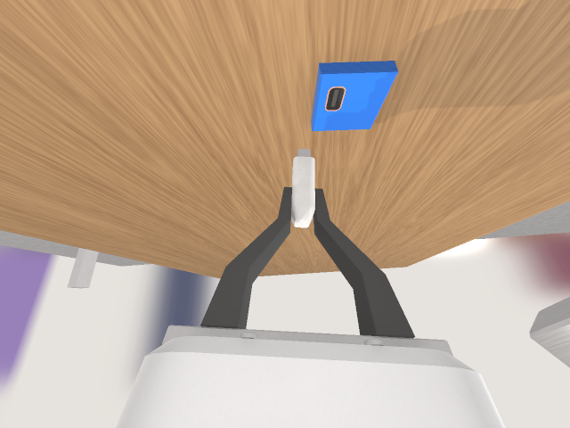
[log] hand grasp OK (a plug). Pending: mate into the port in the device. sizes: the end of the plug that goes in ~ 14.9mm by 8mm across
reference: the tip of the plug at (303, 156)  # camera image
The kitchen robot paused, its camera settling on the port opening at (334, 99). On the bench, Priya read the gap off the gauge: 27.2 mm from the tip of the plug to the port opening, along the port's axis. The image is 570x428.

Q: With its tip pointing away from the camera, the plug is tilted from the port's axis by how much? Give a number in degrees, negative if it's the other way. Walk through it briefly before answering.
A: Tip at (303, 156)
30 mm back along its center line: (302, 199)
If it were straight, that would be at (307, 200)
The difference has a component of 1.4 px towards the camera
At about 0.76 px/mm, that's 1.4 / 0.76 = 1.8 mm
Its back end leans asin(1.8 / 30) = 3° that way, so its tip points away from the camera
=> 3
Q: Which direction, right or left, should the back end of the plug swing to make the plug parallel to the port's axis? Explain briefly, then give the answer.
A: Tip at (303, 156)
30 mm back along its center line: (302, 199)
If it were straight, that would be at (307, 200)
The difference has a component of 4.3 px left
At about 1.74 px/mm, that's 4.3 / 1.74 = 2.5 mm
Its back end leans asin(2.5 / 30) = 5° that way, so its tip points right
=> right
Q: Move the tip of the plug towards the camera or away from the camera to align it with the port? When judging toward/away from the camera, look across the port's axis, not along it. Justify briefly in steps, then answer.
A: Tip at (303, 156), port at (334, 99)
Gap along the axis ≈ 27.2 mm
Pushed straight in, it lands at (300, 122)
Its miss has a component of 15.5 px away from the camera
Scale that way ≈ 1.22 px/mm
Offset = 15.5 / 1.22 = 12.7 mm
=> towards
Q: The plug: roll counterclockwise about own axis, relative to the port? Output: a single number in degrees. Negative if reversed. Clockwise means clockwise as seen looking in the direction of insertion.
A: -1
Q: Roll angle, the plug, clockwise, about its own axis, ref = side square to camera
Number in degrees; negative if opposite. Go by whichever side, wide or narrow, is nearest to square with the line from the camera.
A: 4
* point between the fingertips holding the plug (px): (302, 195)
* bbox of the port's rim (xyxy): [325, 87, 345, 110]
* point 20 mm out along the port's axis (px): (339, 125)
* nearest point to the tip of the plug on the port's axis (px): (341, 135)
